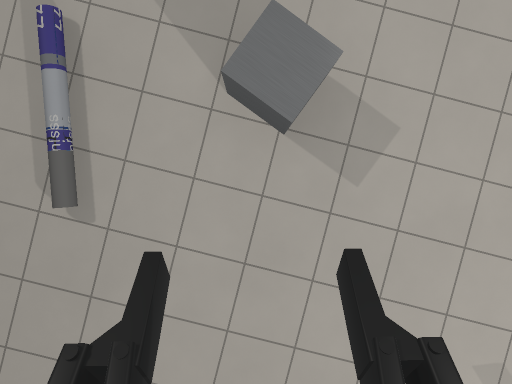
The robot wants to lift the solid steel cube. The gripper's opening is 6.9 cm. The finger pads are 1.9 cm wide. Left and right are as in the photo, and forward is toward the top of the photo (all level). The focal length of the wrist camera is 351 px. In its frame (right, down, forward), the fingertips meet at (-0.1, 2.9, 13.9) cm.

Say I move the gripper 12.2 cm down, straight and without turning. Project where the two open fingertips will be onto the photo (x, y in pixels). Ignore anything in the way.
(206, 226) and (298, 225)

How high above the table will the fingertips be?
0.0 cm

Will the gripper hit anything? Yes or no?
Yes
